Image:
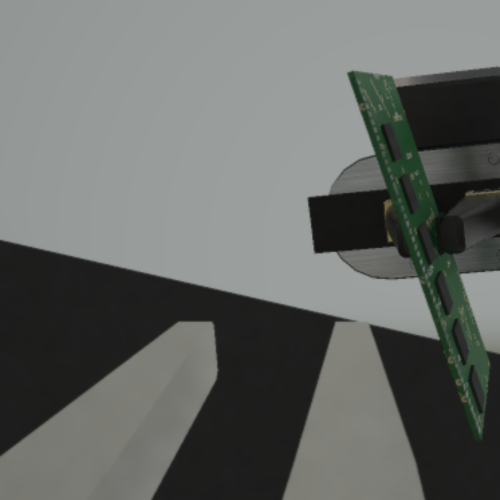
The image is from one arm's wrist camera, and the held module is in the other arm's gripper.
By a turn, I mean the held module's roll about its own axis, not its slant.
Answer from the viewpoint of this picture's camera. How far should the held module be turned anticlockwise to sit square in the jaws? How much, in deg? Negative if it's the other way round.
-13

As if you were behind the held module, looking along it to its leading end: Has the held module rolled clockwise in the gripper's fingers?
Yes

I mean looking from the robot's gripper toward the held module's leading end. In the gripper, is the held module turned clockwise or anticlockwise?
Clockwise

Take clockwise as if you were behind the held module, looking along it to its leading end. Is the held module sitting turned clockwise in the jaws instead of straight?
Yes
